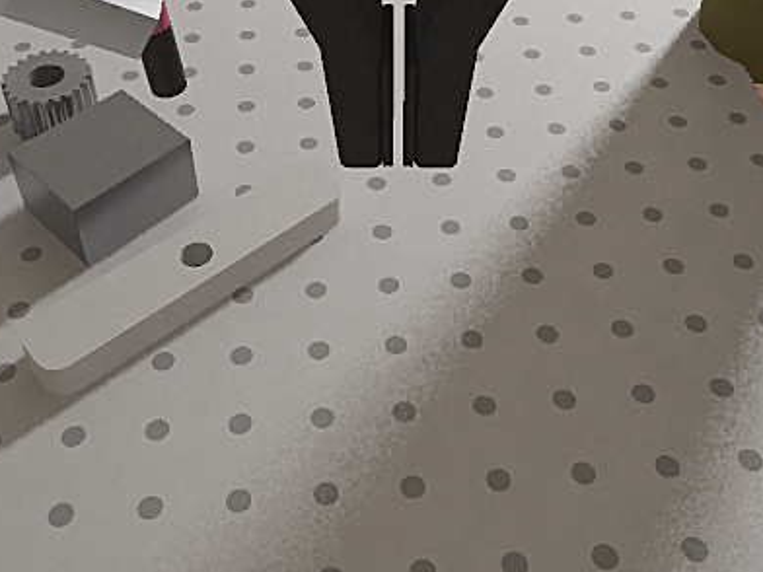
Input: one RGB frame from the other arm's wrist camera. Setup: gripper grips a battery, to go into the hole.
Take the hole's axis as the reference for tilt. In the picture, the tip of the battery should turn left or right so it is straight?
left
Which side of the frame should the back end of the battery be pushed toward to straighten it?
Right
